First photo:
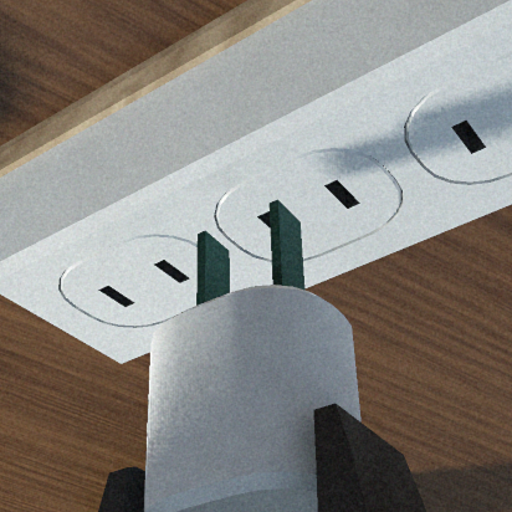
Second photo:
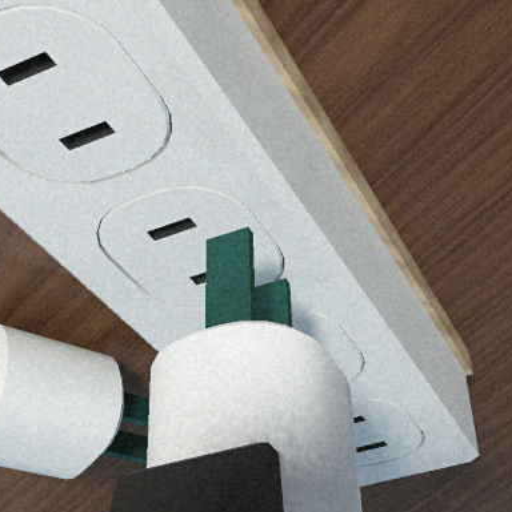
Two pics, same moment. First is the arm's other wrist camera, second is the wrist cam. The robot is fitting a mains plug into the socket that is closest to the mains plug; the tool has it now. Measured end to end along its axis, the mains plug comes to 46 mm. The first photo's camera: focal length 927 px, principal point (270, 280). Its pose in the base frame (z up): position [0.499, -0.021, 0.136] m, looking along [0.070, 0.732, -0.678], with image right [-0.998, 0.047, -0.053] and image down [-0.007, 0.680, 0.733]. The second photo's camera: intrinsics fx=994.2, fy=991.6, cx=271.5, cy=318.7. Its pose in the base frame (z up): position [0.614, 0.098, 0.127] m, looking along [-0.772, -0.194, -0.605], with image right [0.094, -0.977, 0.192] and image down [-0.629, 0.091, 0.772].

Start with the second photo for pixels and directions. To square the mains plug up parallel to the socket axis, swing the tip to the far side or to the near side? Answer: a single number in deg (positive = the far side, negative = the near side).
-1

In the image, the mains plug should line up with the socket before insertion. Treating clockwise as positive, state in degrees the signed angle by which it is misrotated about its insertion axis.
+2°

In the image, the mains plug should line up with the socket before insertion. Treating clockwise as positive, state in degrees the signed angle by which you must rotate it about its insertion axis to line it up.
-2°

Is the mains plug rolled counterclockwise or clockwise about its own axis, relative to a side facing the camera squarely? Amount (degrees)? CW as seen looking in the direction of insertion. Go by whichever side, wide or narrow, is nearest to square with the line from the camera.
counterclockwise, 24 deg

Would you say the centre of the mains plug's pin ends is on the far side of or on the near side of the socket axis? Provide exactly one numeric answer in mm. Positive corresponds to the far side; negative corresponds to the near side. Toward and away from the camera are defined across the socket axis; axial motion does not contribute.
-9

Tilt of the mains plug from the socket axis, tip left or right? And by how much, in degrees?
0 deg

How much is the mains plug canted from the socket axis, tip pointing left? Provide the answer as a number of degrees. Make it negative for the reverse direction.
0

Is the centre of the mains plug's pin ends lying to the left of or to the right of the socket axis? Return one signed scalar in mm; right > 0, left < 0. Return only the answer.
8
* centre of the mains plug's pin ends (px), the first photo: (248, 225)
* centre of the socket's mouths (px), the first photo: (308, 210)
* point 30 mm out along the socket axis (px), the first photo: (322, 374)
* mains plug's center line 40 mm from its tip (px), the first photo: (255, 480)
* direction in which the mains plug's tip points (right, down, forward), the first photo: [-0.04, -0.83, 0.56]
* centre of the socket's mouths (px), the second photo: (193, 252)
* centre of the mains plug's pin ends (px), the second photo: (249, 260)
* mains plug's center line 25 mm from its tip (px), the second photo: (253, 419)
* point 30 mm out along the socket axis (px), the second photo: (192, 430)
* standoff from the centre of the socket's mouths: 8 mm
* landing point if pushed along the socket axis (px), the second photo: (247, 214)
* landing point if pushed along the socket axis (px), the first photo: (246, 183)

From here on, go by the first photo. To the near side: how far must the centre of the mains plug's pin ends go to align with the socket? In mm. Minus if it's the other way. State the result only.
-7

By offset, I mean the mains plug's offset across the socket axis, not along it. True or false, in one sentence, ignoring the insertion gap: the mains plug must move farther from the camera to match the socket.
True, it must move farther from the camera.
